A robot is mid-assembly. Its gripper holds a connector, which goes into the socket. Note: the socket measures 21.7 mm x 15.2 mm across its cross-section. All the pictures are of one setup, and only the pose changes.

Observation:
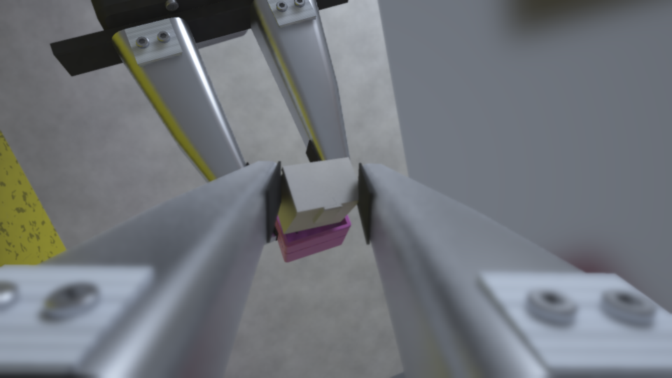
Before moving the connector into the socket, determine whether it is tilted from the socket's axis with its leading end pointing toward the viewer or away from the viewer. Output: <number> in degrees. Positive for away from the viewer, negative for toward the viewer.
-6

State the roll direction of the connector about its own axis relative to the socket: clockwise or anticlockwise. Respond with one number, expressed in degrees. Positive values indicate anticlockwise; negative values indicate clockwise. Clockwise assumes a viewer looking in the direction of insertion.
-1

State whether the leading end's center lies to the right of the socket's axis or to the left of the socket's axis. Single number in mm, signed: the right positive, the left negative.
-1.9

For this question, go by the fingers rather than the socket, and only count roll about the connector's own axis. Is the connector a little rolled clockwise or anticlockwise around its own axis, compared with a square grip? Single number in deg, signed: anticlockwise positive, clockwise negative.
20

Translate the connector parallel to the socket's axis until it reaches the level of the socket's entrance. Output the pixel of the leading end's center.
(305, 212)

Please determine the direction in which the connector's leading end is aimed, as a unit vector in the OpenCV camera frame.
[-0.33, 0.45, 0.83]

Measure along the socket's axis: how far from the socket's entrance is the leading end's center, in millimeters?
3.8 mm

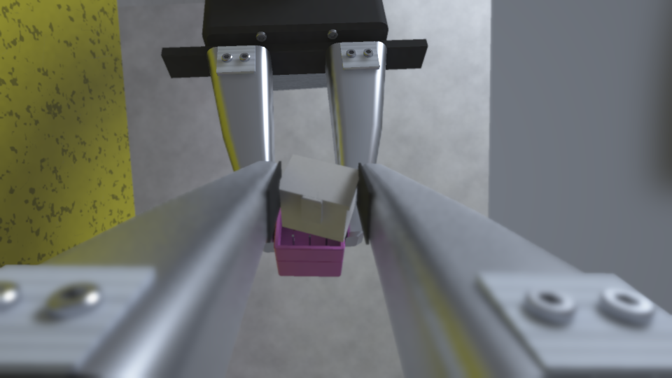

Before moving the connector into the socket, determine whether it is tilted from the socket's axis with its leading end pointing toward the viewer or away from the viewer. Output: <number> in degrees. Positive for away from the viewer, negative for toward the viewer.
-5

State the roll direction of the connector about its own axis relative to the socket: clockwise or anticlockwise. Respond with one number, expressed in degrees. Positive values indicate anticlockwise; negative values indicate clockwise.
-16

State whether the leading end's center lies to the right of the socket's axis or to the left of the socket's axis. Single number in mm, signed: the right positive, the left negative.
3.1

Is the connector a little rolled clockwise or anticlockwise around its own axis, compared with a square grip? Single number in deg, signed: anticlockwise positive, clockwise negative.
-16

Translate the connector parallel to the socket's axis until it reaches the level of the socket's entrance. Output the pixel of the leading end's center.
(318, 228)

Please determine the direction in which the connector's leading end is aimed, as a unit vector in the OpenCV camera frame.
[-0.04, 0.66, 0.75]

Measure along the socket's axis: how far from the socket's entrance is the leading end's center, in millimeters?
7.5 mm

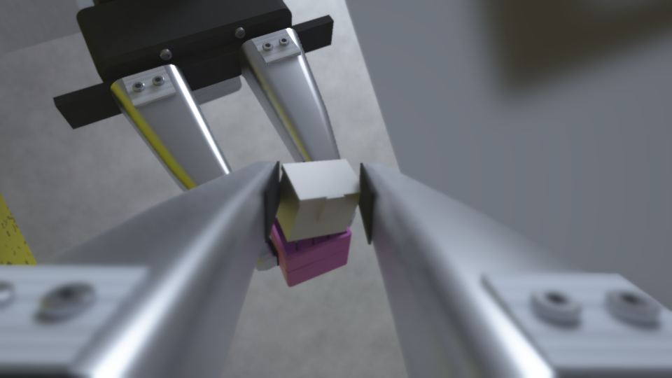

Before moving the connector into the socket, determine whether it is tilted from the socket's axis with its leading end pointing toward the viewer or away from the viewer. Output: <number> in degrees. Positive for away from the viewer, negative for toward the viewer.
-11

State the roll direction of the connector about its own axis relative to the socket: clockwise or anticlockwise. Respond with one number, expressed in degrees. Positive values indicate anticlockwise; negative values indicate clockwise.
-1

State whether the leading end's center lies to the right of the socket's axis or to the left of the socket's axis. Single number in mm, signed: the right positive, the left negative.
-0.2

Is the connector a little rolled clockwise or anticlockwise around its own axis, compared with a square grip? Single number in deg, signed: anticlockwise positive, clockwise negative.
25

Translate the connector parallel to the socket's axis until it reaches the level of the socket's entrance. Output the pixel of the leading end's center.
(309, 226)

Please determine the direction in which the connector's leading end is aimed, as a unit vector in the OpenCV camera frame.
[-0.28, 0.71, 0.64]

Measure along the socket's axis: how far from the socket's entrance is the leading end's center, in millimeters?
3.8 mm

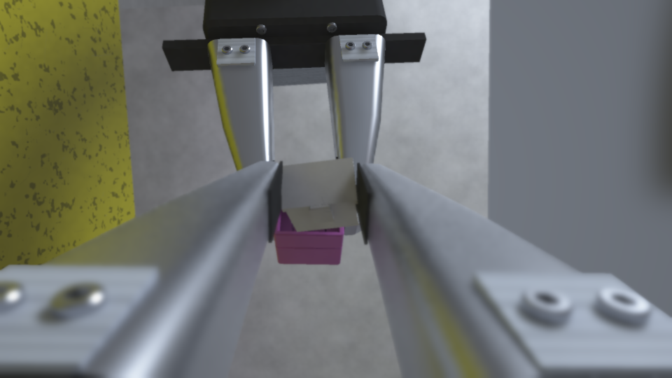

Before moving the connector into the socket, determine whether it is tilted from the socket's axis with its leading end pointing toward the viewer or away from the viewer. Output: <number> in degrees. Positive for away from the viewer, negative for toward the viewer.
9

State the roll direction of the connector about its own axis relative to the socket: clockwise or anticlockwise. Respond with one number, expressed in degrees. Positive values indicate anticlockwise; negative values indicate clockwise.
3

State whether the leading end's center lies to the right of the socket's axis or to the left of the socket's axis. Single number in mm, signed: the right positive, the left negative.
6.0

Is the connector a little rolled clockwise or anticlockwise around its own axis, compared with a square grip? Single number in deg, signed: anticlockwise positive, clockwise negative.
4

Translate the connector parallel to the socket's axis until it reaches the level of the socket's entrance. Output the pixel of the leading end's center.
(326, 217)

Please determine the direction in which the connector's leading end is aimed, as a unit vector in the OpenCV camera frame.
[0.12, 0.46, 0.88]

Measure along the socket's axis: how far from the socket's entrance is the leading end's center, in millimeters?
5.2 mm

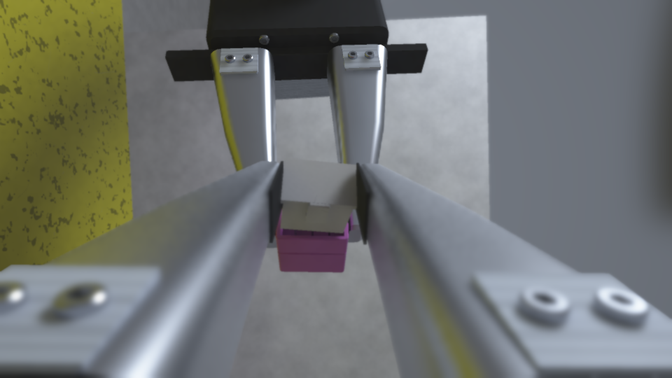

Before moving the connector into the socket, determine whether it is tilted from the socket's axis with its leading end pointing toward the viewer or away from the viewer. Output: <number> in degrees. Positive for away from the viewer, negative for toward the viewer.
8

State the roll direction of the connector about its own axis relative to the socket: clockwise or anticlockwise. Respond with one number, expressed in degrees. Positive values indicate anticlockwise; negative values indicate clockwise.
0

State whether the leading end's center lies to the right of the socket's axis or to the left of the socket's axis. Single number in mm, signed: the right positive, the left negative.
0.0

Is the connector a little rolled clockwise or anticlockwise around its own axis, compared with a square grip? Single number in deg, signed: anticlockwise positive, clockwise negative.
0

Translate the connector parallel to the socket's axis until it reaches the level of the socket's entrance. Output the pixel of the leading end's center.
(312, 217)

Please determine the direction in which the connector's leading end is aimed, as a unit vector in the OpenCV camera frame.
[-0.16, 0.52, 0.84]

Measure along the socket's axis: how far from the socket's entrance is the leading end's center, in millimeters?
2.9 mm
